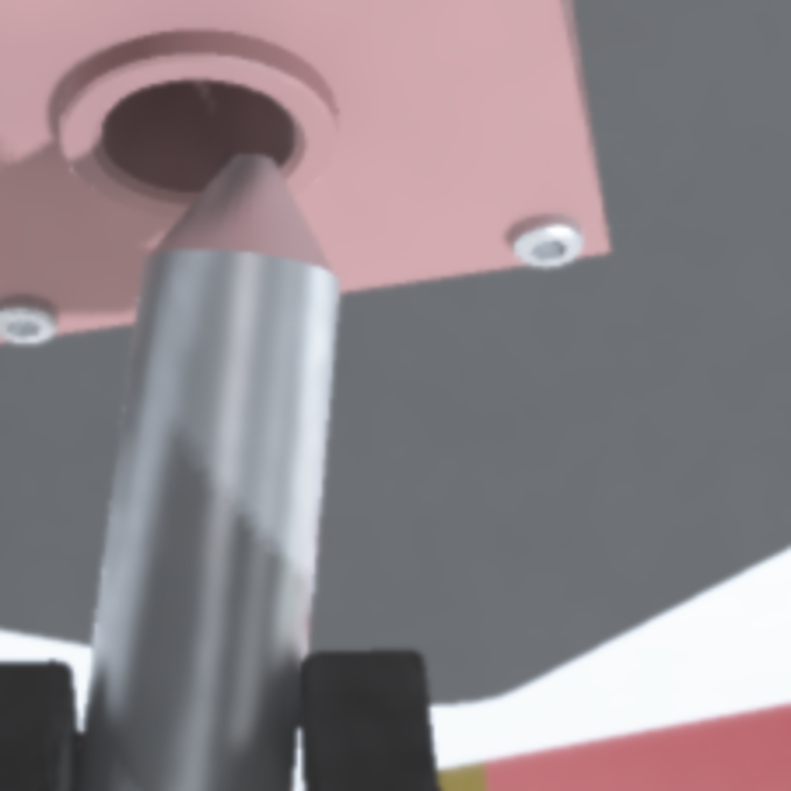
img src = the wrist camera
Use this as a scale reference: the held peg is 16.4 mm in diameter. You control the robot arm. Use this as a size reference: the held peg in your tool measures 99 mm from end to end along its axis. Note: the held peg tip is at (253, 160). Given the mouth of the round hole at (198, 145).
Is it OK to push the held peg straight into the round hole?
No. Swing the held peg's rear end 6° right and 19° closer to the camera, pivoting on its tip. Shift the held peg 5 mm left. Then push it straight in.

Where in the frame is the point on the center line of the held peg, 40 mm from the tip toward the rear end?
(199, 658)

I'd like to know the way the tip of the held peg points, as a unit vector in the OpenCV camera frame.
[0.09, -0.94, 0.33]

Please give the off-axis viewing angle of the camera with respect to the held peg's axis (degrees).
74°

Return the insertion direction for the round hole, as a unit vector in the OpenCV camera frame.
[-0.03, -0.79, 0.62]

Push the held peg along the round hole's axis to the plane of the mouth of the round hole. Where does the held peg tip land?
(253, 142)

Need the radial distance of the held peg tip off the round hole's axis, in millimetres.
5 mm
